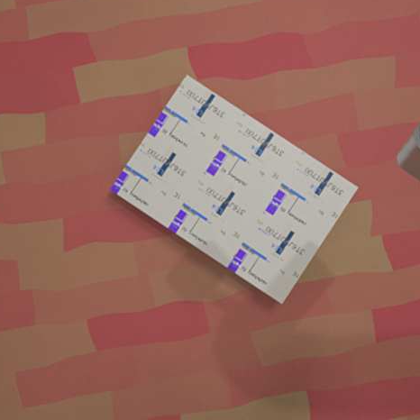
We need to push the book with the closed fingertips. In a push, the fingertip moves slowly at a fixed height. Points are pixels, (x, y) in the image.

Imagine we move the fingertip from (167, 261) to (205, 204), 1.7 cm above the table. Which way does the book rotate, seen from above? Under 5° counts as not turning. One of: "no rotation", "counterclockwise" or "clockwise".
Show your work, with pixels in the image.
In the image, it goes mostly up.
The center of mass is at (233, 189).
The push's line passes left of the center of mass.
Pushing up, left of the center of mass, turns it clockwise.
Answer: clockwise
